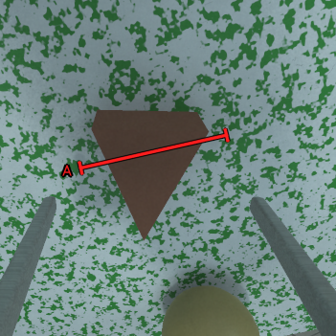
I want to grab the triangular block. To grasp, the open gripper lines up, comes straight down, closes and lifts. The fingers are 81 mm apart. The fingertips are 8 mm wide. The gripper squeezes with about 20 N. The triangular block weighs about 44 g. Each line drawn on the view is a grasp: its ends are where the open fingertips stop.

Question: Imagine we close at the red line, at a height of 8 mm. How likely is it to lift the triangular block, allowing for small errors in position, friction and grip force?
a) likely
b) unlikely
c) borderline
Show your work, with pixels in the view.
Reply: Open fingertips: (80, 168) and (226, 135)
Way in: clear.
The fingers overlap it by 19 mm from their tips.
Width at the pads: 40 mm
Once gripped, the pads press on it about 20° from head-on.
Weight: about 44 g
Center of mass: (146, 159), 3 mm horizontally from the middle of where it's gripped
The pads can hold that.
Answer: a
